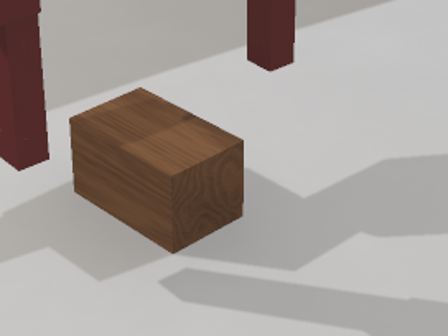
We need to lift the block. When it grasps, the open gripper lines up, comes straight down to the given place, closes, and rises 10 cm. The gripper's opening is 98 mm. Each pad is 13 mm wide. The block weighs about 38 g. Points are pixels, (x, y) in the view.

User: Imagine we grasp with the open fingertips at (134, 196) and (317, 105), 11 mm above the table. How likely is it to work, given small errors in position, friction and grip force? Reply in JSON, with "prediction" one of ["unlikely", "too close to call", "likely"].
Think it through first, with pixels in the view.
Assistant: Way in: a finger hits the block at (137, 157).
Answer: {"prediction": "unlikely"}
